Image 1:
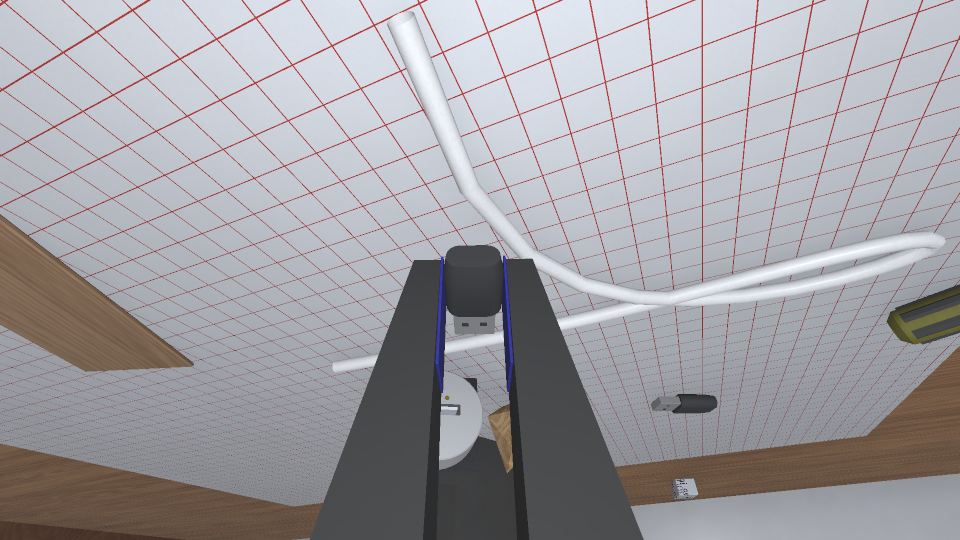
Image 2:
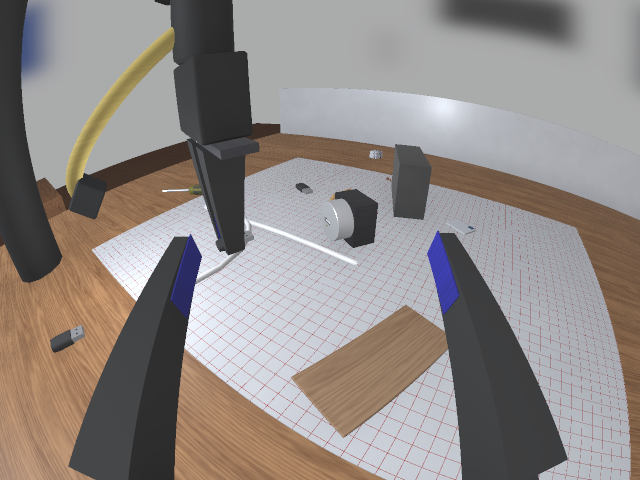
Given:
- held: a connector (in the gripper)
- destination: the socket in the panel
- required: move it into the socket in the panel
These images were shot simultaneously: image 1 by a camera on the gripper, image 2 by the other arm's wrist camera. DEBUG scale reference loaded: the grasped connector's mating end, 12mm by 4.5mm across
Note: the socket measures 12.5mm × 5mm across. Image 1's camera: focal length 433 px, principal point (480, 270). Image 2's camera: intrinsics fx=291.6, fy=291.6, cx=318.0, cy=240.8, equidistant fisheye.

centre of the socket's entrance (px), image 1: (446, 409)
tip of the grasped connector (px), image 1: (474, 328)
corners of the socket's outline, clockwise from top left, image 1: (433, 403), (460, 404), (460, 415), (432, 414)
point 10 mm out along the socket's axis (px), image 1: (449, 401)
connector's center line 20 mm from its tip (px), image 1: (473, 289)
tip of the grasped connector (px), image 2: (251, 234)
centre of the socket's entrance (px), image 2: (327, 220)
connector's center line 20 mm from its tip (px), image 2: (231, 241)
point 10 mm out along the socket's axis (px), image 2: (318, 222)
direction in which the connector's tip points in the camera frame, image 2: [0.83, -0.32, 0.47]
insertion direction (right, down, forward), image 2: [0.91, -0.21, 0.35]
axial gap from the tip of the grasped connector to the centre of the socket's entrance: 78 mm
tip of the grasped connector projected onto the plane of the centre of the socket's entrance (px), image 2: (327, 218)
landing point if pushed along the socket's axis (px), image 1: (446, 415)
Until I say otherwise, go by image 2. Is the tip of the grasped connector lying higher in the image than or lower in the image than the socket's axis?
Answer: higher
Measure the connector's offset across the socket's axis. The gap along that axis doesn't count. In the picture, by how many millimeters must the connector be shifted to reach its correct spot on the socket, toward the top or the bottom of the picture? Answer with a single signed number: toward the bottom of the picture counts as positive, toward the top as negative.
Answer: +2 mm
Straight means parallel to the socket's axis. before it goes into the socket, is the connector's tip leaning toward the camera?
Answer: no
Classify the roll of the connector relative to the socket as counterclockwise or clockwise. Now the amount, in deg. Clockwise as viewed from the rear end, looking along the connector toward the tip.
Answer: 0.9° clockwise
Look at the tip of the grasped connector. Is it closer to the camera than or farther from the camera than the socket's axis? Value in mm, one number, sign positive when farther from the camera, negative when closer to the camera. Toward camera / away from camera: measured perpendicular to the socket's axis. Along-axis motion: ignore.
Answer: -1
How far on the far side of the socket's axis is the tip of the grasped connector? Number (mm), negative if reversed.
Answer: -1
